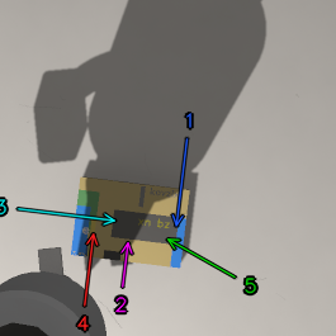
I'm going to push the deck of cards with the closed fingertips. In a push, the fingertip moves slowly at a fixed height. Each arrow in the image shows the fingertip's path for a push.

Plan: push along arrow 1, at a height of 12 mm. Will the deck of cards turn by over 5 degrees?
Yes.
